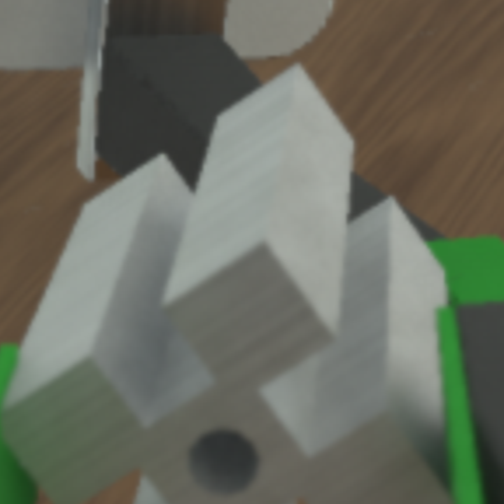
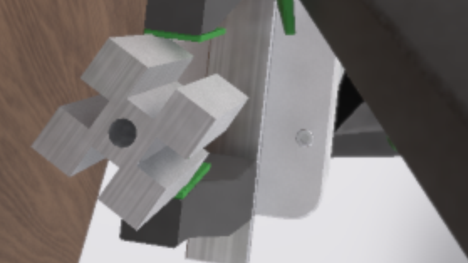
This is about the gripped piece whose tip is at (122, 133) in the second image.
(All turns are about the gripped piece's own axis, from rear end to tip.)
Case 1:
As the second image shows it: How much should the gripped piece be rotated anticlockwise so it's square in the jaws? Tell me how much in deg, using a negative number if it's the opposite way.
29
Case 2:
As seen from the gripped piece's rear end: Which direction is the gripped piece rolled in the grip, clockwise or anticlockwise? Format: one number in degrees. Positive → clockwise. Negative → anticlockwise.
-29
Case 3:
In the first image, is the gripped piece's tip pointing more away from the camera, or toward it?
away
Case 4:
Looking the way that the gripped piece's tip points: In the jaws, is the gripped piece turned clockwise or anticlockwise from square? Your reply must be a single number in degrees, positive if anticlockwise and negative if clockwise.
29
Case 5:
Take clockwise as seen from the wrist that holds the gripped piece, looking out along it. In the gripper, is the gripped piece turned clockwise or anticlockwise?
anticlockwise
